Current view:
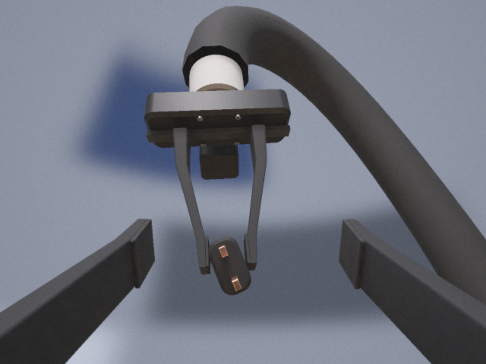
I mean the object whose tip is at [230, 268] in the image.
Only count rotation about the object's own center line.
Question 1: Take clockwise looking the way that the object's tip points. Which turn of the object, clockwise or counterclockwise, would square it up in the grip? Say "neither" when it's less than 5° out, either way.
Counterclockwise
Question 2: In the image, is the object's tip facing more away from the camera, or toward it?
Toward
